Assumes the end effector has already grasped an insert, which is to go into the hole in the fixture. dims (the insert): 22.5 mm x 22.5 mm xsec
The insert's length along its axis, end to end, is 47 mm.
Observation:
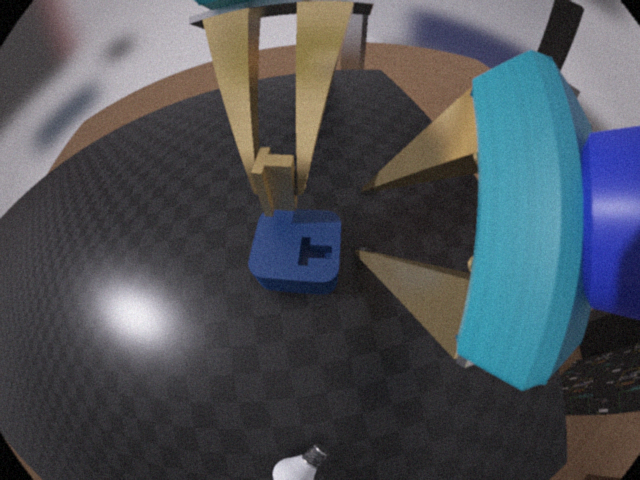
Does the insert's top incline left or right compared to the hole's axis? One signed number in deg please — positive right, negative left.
2.2
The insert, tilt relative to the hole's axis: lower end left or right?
left
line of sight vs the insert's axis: 35.8°
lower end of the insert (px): (282, 204)
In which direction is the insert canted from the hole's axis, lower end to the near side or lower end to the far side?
far side
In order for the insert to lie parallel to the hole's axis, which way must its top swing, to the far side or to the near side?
far side
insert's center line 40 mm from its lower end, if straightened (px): (272, 166)
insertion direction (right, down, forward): [0.00, 0.49, 0.87]
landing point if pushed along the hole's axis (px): (284, 213)
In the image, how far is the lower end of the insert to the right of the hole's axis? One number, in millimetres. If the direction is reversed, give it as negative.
-17.7
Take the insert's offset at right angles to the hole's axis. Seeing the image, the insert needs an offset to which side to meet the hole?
The right
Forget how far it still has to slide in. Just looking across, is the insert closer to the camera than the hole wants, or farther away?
farther away
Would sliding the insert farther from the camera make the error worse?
Yes
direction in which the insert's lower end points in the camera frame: [-0.05, 0.45, 0.89]
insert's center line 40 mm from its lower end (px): (275, 168)
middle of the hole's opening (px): (315, 251)
